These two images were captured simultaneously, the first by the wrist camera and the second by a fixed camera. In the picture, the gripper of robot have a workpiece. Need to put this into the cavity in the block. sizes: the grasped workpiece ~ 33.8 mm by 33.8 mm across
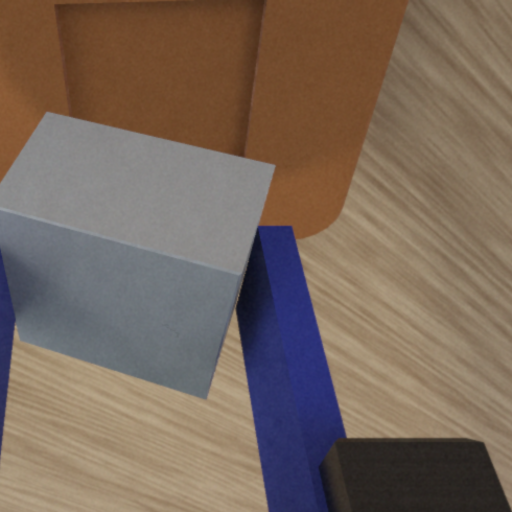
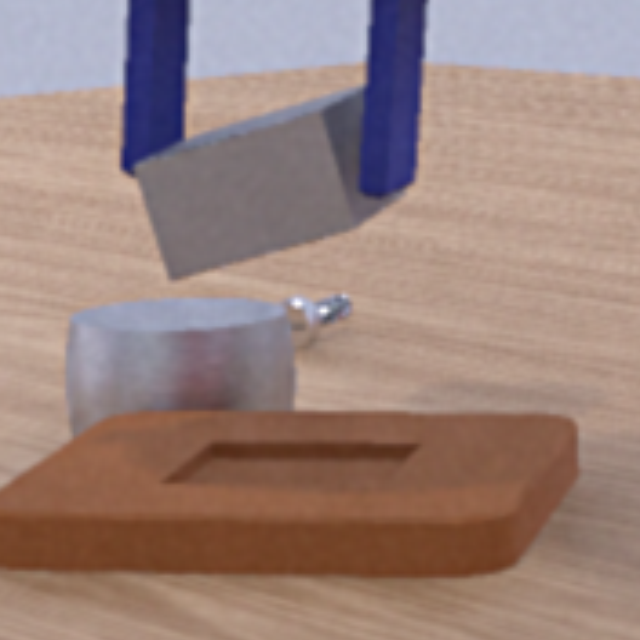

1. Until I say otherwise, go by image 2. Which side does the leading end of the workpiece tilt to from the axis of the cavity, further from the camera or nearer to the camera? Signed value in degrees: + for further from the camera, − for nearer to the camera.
-2
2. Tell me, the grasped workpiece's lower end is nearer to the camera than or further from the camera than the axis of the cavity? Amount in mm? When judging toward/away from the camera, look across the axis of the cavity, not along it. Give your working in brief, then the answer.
Image 2: leading end at (290, 238), cavity at (293, 463)
Image 1: leading end at (151, 218), cavity at (158, 94)
Let g be the gap along the axis, d the offset away from image 2's camera, and s the offset to the right in image 2
s ≈ 0.6 mm
In image 2 it looks 38.0 mm out along the axis: 0.98 g + 0.19 d = 38.0
In image 1 it looks 19.1 mm out along the axis: 0.56 g - 0.8 d - 0.23 s = 19.1
Solving: g = 38.2 mm, d = 2.7 mm
So: 2.7 mm further
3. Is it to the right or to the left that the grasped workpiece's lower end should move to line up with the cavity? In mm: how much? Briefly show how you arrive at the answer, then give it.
Leading end at (290, 238), cavity at (293, 463)
Gap along the axis ≈ 38.2 mm
Pushed straight in, it lands at (297, 460)
Its miss has a component of 3.6 px to the right
Scale that way ≈ 5.82 px/mm
Offset = 3.6 / 5.82 = 0.6 mm
So: 0.6 mm left
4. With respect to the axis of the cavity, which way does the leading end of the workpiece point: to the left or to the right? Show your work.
Leading end at (290, 238)
20 mm back along its center line: (255, 124)
If it were straight, that would be at (286, 118)
The difference has a component of 31.7 px to the left
At about 5.96 px/mm, that's 31.7 / 5.96 = 5.3 mm
Its tail end leans asin(5.3 / 20) = 15° that way, so its leading end points to the right
So: Right
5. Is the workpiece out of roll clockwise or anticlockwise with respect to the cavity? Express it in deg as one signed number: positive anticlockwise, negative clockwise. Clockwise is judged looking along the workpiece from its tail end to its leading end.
-4
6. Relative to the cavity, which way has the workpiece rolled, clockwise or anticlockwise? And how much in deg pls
4 deg clockwise
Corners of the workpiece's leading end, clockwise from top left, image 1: (47, 110), (275, 163), (235, 305), (62, 256)
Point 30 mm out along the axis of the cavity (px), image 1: (153, 195)
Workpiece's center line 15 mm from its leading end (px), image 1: (120, 287)
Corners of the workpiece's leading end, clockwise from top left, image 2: (169, 282), (229, 246), (407, 194), (356, 229)
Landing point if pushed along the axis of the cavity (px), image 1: (159, 83)
